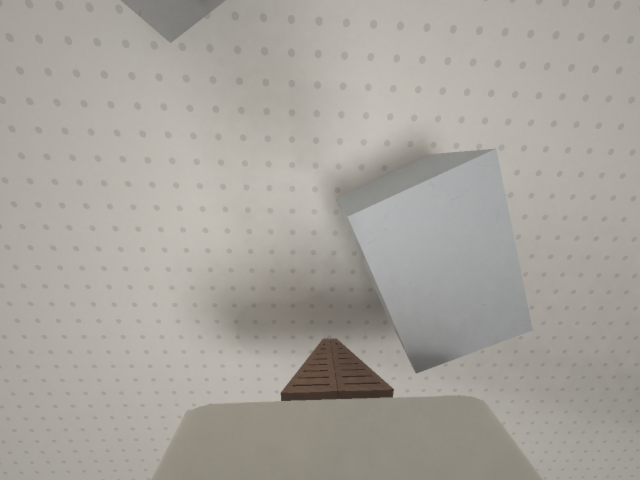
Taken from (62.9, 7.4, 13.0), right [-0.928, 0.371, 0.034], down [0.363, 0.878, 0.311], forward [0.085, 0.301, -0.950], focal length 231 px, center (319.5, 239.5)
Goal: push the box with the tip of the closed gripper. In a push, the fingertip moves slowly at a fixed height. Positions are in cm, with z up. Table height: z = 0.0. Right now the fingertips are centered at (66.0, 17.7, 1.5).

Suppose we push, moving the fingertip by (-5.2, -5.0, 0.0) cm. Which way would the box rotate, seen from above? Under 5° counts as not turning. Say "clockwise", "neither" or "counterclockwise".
clockwise

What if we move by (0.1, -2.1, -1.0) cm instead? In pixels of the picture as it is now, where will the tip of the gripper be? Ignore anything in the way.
(314, 309)

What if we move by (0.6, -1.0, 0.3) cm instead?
(315, 339)
